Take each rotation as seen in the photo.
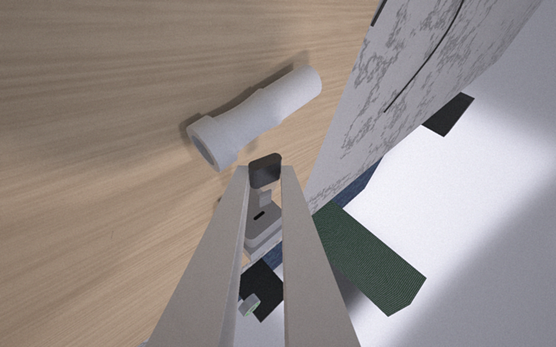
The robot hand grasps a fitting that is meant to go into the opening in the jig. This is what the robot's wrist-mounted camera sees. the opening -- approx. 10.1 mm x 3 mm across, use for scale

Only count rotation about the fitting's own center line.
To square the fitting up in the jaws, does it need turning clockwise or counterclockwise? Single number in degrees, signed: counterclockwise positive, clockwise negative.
-29.8
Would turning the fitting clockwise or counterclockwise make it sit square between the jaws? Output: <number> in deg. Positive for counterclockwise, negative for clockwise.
-29.8
